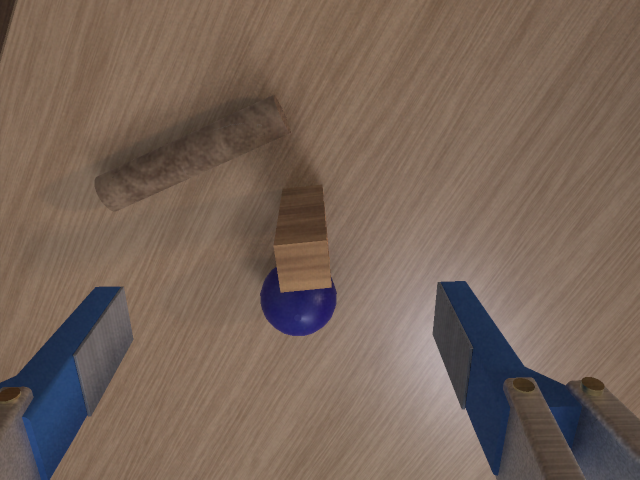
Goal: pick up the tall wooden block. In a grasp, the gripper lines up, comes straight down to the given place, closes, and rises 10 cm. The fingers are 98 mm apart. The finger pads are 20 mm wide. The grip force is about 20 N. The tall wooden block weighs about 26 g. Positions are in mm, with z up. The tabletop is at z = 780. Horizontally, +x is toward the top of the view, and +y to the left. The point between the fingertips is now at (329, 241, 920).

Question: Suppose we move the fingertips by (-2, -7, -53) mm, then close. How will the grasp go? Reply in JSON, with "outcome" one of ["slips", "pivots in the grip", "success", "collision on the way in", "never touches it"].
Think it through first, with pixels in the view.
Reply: Open fingertips: (187, 249) and (421, 245)
Their height above the table: 87 mm
Way in: clear.
Between the pads: nothing. They close 6 mm short of it.
Answer: {"outcome": "never touches it"}

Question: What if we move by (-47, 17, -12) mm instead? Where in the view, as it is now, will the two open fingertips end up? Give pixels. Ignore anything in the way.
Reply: (113, 404) and (372, 399)

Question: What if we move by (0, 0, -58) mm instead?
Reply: (173, 240) and (404, 237)

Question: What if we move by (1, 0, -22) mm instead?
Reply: (148, 280) and (421, 276)
